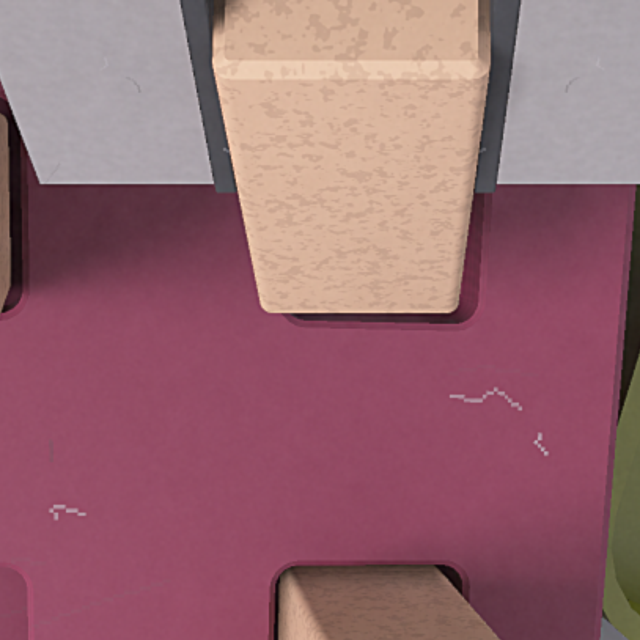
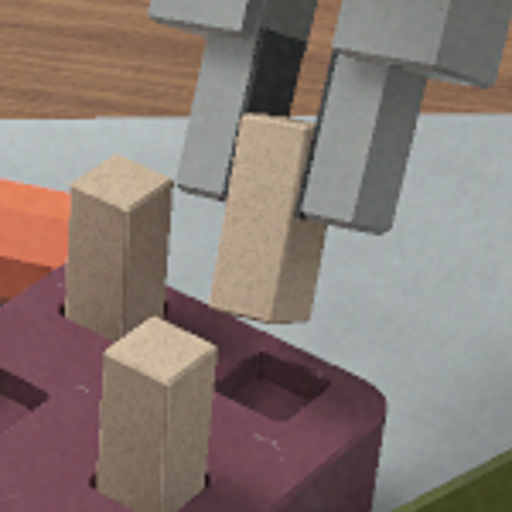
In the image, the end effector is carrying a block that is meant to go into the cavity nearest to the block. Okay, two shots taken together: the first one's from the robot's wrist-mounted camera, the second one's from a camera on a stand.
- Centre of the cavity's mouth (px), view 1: (385, 220)
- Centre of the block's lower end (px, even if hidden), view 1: (359, 222)
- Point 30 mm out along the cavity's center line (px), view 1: (472, 242)
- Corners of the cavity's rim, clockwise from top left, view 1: (287, 110), (490, 119), (478, 325), (282, 320)
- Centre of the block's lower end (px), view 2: (258, 316)
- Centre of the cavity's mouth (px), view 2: (271, 384)
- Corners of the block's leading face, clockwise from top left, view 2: (211, 309), (247, 307), (306, 322), (270, 324)
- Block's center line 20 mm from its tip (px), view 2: (278, 208)
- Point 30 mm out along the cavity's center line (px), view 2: (286, 251)
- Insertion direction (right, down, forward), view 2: [-0.02, 0.74, 0.67]
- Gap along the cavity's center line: 13.5 mm
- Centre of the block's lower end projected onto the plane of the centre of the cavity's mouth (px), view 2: (252, 374)
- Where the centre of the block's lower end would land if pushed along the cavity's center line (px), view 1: (331, 214)
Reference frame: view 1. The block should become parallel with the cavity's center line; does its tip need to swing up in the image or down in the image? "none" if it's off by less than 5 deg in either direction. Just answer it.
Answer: Up
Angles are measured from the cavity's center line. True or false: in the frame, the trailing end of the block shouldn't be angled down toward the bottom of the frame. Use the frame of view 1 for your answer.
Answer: False
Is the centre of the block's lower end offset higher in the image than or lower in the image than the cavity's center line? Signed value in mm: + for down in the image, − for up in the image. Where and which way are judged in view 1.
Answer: -0.5
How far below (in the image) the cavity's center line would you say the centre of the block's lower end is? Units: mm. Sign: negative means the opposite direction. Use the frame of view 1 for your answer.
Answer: -0.5
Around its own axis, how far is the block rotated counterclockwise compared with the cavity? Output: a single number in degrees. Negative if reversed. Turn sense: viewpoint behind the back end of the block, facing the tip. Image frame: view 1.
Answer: 0
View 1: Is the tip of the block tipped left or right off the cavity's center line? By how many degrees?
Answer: 9 deg right
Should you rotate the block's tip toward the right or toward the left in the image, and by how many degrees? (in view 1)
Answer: Toward the left, 9°
